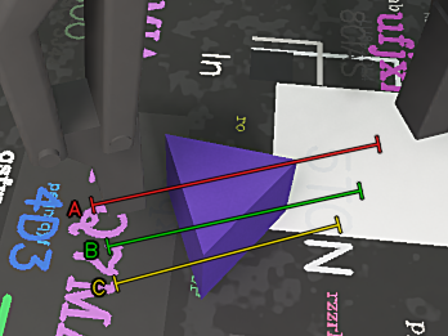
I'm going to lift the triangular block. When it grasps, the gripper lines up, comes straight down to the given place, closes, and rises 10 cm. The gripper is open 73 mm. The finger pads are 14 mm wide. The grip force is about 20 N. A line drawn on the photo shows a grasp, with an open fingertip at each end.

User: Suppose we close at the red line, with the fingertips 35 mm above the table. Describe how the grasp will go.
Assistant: The fingers miss it, and close on air.
